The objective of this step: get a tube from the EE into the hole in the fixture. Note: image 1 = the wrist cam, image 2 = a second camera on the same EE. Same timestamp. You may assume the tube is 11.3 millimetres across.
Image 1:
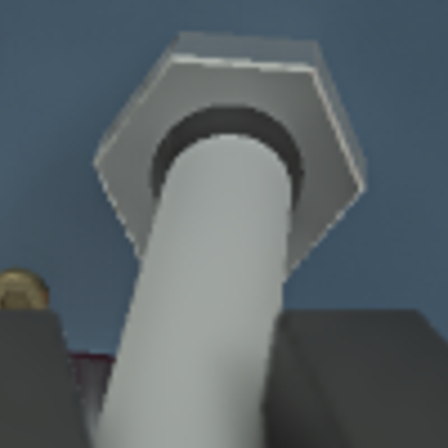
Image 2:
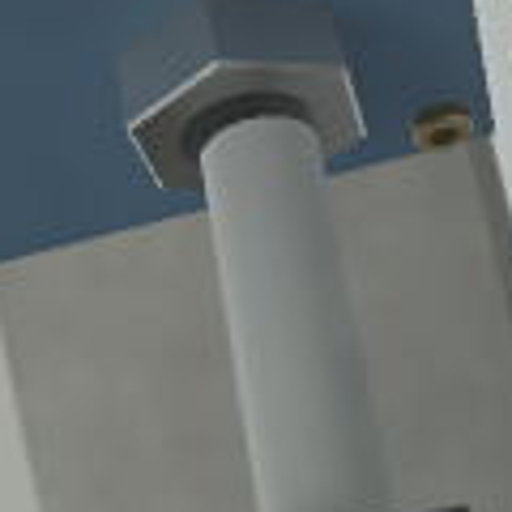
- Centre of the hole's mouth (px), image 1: (225, 177)
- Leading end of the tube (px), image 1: (226, 195)
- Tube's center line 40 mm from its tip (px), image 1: (188, 404)
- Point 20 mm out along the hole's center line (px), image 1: (208, 265)
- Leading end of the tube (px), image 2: (259, 151)
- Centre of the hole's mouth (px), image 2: (248, 134)
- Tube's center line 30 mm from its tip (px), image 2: (314, 442)
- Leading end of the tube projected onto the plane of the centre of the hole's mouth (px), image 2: (255, 130)
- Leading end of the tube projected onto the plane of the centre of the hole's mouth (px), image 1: (228, 185)
